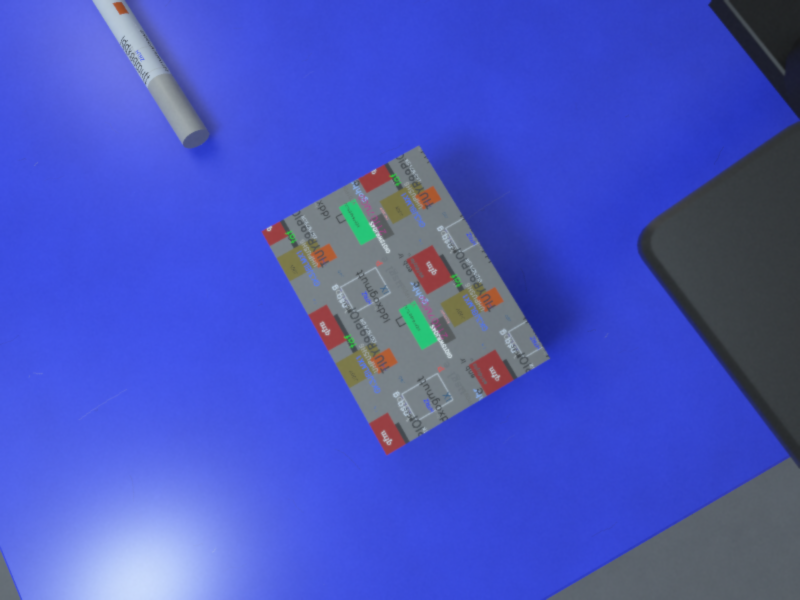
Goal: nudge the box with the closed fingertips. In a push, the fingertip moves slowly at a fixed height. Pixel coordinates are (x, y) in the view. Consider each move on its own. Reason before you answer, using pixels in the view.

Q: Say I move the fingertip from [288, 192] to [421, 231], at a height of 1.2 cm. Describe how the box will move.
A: Center of mass: [402, 303]
Looking along the push, its line passes 4.4 cm left of the center of mass.
Pushing on the left turns it clockwise.
Answer: It slides, and turns clockwise by about 20° (seen from above).

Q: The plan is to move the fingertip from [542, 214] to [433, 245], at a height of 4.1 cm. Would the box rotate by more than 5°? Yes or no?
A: Center of mass: [402, 303]
Looking along the push, its line passes 2.2 cm right of the center of mass.
Pushing on the right turns it counterclockwise.
Answer: Yes

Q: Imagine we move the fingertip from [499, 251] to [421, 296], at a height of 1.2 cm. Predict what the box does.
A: Center of mass: [402, 303]
The line of the push goes through the center of mass.
That leaves almost no lever to turn it.
Answer: It slides along with almost no turn.
